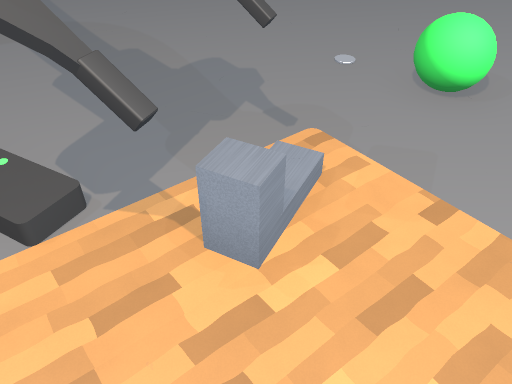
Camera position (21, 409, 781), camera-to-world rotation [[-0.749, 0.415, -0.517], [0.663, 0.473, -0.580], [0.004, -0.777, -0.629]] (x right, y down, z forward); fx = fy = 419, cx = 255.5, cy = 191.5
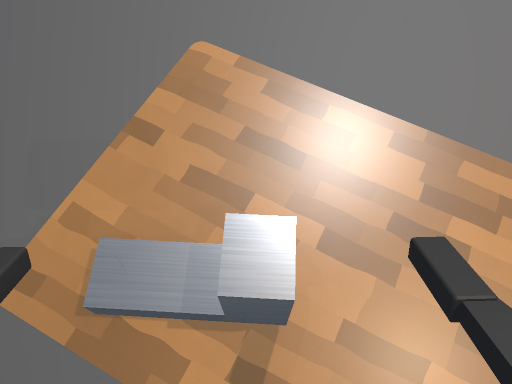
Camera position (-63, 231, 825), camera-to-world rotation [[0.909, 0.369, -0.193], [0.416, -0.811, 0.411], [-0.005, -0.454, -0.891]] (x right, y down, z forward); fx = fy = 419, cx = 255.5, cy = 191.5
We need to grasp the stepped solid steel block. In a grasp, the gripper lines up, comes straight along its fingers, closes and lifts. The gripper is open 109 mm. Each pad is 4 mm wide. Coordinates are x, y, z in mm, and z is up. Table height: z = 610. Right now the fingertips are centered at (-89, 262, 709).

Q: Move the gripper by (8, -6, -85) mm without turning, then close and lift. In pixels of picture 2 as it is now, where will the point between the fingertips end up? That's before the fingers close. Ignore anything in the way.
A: (243, 330)

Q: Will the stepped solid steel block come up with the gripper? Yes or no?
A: No
